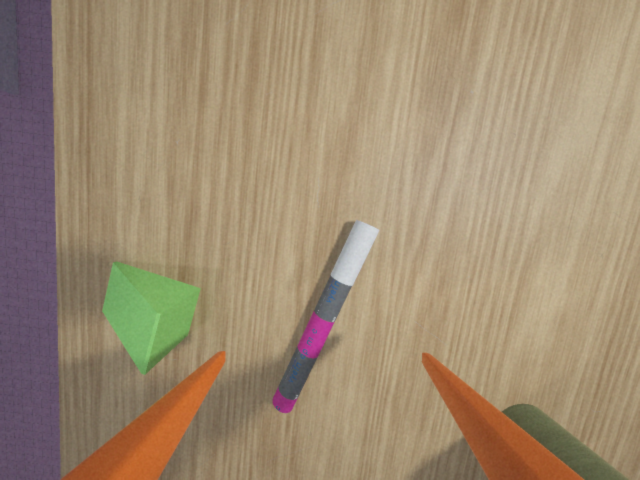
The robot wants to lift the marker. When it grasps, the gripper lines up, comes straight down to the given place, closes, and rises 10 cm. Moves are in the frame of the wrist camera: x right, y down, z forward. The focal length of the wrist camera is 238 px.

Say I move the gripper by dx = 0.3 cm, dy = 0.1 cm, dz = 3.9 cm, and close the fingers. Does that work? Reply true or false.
false
